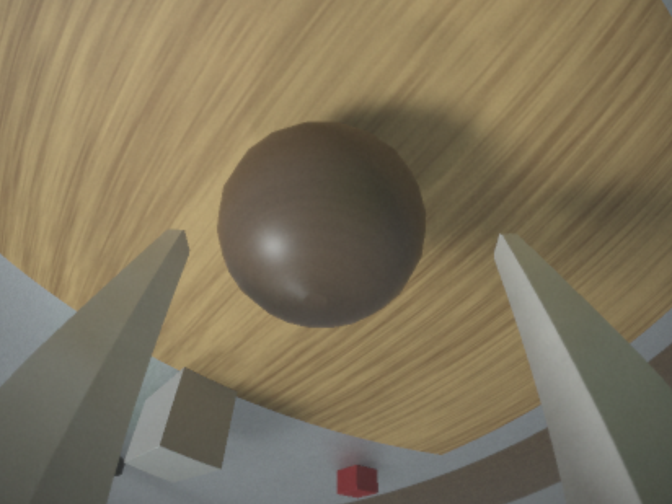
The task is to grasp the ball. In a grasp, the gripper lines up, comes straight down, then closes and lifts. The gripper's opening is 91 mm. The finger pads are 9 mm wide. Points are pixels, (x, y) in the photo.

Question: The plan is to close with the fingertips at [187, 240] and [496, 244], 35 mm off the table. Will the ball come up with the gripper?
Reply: Yes
